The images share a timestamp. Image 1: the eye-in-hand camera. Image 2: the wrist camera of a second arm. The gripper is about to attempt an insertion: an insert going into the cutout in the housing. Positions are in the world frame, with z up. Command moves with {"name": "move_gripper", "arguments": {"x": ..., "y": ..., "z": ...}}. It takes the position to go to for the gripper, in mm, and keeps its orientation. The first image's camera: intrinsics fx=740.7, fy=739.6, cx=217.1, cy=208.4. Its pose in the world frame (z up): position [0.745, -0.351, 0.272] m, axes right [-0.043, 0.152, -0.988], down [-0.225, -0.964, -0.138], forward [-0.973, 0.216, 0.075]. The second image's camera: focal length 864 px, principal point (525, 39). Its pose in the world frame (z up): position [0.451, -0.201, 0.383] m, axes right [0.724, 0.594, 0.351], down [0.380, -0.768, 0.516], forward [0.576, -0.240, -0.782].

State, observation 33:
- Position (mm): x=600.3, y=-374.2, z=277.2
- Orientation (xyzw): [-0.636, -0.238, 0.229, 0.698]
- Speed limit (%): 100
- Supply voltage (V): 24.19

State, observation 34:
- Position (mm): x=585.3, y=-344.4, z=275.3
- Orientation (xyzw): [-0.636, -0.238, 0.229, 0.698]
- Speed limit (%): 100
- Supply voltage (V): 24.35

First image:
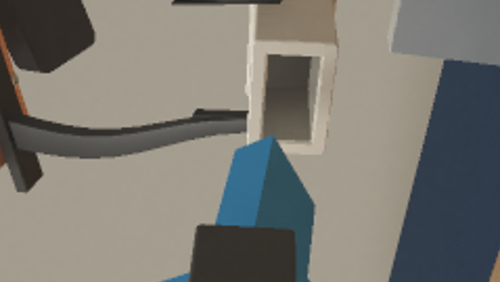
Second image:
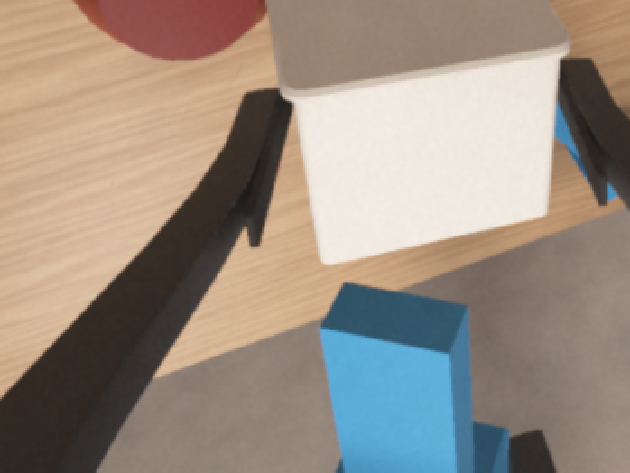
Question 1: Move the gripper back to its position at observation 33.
{"name": "move_gripper", "arguments": {"x": 600.3, "y": -374.2, "z": 277.2}}
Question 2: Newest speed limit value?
100%
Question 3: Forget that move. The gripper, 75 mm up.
{"name": "move_gripper", "arguments": {"x": 585.3, "y": -344.4, "z": 350.3}}
